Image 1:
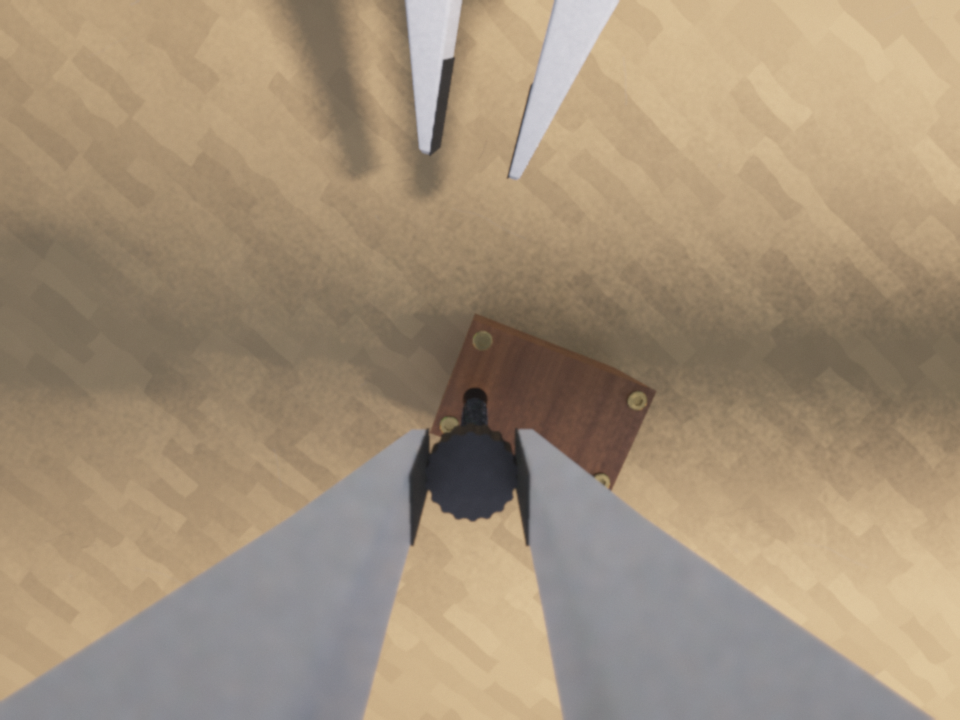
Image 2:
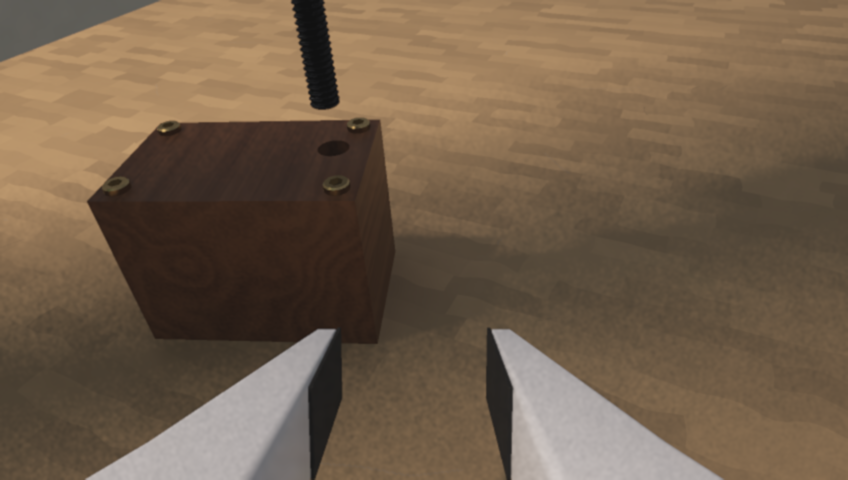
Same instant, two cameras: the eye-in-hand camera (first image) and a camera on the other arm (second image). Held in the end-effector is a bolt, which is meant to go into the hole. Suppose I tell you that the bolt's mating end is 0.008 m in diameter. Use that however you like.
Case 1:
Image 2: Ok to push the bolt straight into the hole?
Yes. It's lined up and straight, so push it straight in.
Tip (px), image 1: (474, 409)
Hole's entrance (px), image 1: (475, 399)
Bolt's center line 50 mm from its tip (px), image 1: (472, 468)
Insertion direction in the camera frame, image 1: [0.00, -0.15, 0.99]
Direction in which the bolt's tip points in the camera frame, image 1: [0.00, -0.14, 0.99]
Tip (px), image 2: (325, 104)
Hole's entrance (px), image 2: (333, 148)
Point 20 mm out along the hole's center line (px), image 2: (321, 78)
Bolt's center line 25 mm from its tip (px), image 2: (308, 5)
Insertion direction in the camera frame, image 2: [0.06, 0.79, 0.61]
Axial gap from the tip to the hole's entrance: 13 mm
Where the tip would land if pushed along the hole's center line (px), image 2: (333, 148)
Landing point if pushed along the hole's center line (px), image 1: (475, 400)
